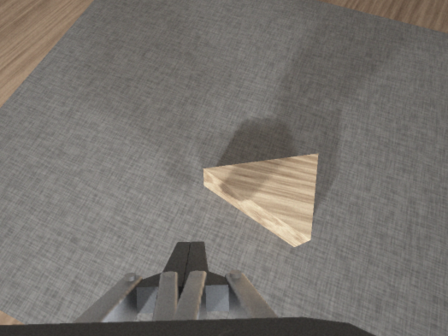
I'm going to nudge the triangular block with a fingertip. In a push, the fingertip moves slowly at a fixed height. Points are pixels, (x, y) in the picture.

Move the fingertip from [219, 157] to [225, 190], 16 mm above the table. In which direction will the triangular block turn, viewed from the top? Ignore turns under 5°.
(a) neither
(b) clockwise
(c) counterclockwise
c

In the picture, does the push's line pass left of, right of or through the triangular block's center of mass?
Left of it

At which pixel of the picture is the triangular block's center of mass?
[271, 193]

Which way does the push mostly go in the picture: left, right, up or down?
down
